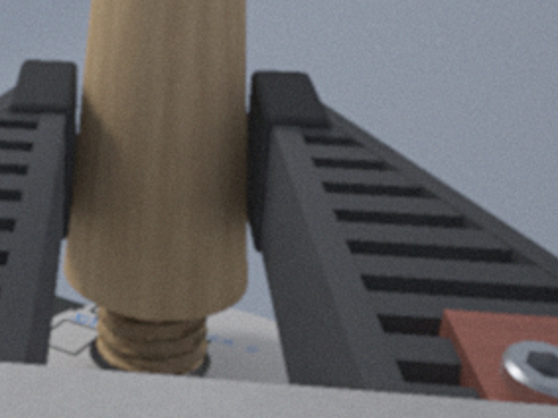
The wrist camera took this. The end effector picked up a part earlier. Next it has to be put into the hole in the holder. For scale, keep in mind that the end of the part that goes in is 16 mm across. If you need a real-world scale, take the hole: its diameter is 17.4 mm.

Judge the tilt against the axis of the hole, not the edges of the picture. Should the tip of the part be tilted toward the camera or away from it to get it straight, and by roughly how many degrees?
Toward the camera, 5°
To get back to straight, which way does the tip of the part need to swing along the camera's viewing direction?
Toward the camera
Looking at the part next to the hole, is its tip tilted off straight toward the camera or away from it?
Its tip is tilted off away from the camera.
